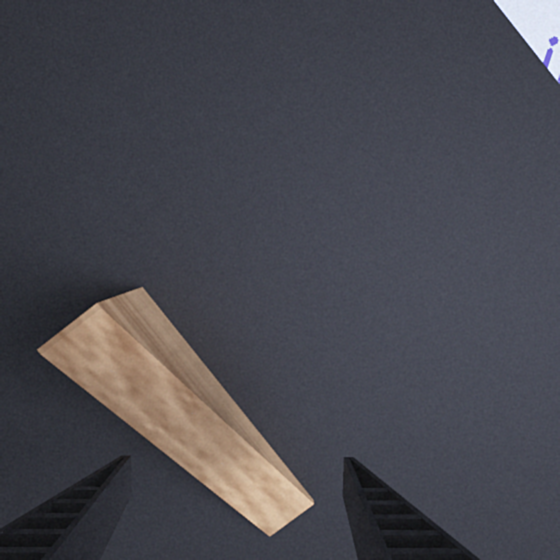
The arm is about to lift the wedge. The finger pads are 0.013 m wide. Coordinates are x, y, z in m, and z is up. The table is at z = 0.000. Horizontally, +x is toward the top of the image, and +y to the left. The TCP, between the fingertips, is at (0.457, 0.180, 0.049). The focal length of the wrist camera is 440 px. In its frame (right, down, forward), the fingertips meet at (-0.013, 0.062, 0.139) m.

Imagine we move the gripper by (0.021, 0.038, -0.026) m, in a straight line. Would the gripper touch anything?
No.
